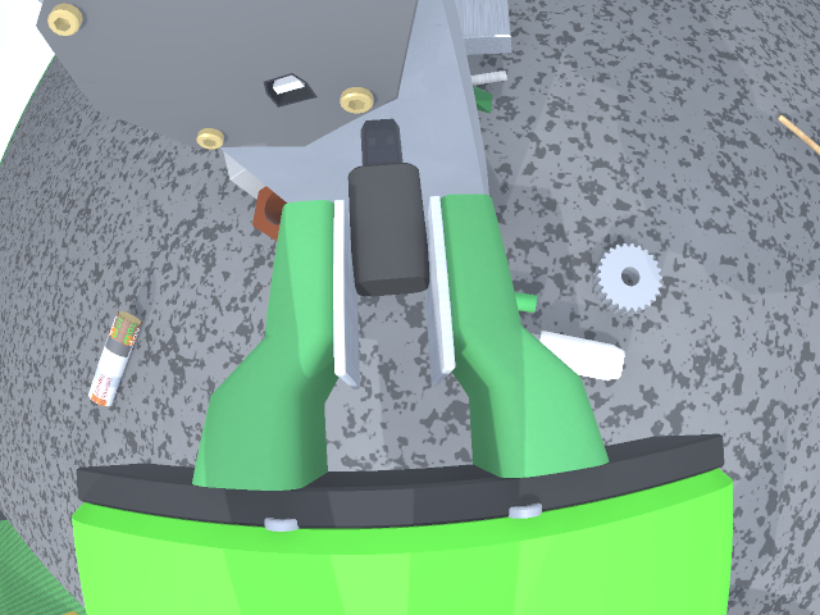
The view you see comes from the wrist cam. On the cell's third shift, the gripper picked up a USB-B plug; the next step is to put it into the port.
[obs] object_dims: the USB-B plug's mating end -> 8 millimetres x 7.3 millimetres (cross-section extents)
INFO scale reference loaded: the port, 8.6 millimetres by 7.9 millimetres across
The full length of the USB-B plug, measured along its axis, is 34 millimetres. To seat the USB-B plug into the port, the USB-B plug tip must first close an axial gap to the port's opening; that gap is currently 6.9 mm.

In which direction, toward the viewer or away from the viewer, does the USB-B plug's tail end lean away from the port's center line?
Toward
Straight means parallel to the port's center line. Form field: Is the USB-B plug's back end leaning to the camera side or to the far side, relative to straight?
The back end leans 3° to the camera side.
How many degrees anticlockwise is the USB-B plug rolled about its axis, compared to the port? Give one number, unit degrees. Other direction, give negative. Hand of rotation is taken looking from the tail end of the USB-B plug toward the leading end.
-16
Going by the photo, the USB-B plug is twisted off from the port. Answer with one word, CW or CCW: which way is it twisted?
CW
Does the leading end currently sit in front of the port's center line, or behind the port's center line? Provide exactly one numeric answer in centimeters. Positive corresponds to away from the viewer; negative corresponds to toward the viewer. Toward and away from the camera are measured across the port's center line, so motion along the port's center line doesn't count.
+0.2
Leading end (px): x=380, y=129
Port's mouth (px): x=287, y=90
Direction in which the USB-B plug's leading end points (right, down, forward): [-0.09, -0.97, 0.22]
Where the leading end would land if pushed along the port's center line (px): x=381, y=104
